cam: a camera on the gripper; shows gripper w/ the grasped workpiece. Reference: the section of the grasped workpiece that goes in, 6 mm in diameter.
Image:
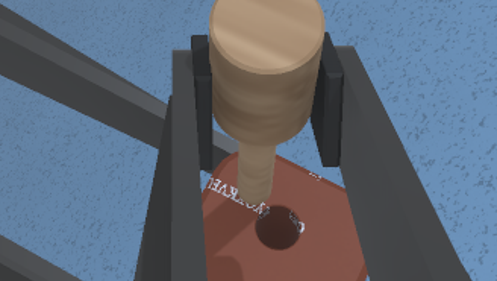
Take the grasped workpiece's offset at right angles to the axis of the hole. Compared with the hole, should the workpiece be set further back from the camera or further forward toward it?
Further forward
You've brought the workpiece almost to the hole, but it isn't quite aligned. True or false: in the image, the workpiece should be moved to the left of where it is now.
False
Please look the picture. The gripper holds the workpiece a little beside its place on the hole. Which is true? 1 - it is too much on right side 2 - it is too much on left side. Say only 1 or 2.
2
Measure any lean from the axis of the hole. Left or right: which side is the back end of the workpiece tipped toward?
Left
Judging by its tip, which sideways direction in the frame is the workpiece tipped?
Right
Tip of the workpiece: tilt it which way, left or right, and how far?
2° to the left
